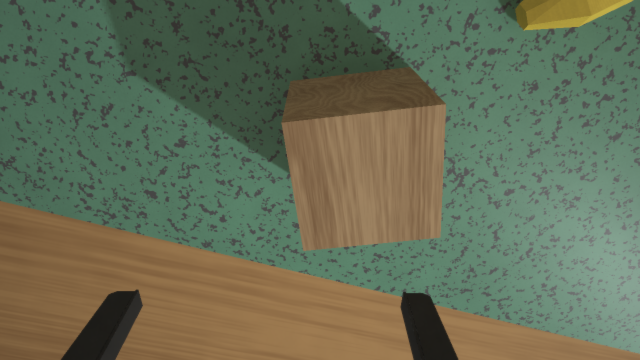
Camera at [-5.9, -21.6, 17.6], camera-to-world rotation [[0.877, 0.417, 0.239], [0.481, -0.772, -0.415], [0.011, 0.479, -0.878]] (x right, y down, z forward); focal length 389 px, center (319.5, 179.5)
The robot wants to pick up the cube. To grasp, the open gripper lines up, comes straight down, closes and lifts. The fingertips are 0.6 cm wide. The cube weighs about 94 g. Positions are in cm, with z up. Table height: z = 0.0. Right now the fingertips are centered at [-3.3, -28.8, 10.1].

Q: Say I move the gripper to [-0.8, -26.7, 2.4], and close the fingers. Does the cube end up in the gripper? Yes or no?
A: Yes

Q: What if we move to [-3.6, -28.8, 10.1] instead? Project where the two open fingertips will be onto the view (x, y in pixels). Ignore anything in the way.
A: [129, 293] and [392, 295]
